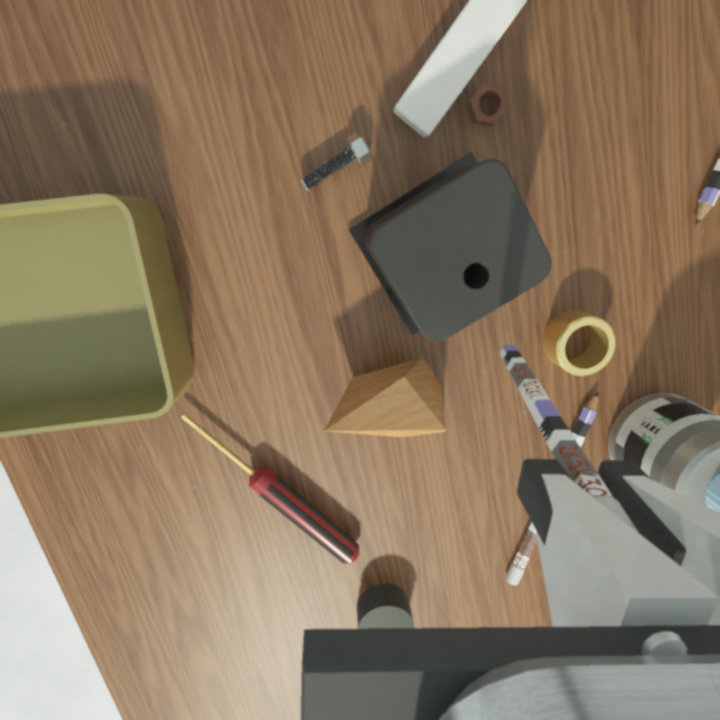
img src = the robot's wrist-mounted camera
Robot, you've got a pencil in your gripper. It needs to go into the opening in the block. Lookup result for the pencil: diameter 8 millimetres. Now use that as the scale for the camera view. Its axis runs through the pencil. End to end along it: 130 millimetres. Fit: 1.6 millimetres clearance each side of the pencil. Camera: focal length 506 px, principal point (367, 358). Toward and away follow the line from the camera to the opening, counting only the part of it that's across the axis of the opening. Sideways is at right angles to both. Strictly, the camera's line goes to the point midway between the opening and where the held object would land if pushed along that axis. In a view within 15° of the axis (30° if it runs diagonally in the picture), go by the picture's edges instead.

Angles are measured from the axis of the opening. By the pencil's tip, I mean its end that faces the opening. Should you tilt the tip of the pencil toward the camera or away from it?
toward
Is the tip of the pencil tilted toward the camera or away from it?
away
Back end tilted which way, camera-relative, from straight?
Toward the camera.
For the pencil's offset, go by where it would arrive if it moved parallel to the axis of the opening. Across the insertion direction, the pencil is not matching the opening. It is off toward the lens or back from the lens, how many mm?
Back from the lens, 26.0 mm.
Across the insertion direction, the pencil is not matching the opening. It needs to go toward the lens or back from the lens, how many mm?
Toward the lens, 26.0 mm.
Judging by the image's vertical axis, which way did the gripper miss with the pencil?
Down
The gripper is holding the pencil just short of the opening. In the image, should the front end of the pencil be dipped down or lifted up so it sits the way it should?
down
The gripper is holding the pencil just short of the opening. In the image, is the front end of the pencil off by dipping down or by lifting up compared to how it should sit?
up
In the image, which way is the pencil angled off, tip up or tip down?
Tip up
